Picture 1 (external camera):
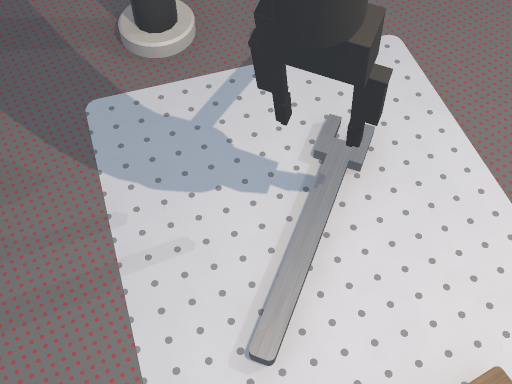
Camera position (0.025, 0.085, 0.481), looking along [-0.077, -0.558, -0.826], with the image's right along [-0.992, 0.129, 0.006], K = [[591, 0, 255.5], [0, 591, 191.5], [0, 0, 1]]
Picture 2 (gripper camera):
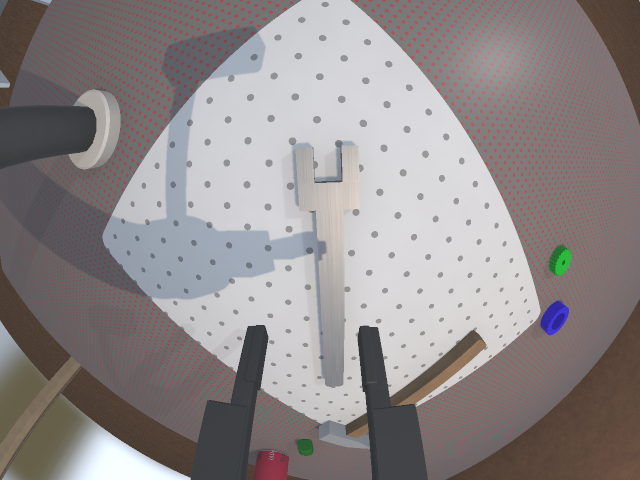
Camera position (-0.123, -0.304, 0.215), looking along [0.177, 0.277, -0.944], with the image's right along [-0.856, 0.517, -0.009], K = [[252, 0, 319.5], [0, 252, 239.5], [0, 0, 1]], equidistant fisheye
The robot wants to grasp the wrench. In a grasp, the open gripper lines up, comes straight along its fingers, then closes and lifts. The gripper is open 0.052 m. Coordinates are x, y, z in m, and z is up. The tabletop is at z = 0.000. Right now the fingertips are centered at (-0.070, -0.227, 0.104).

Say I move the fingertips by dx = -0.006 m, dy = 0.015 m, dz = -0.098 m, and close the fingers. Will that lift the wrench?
Yes

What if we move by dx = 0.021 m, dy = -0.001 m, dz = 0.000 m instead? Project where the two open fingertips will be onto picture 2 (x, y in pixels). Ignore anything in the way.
(239, 341) and (325, 345)

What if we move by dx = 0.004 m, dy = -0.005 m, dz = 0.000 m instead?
(256, 328) and (347, 329)

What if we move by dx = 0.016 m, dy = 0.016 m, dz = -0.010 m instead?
(265, 346) and (345, 347)

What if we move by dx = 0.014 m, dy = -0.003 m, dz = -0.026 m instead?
(255, 311) and (332, 313)
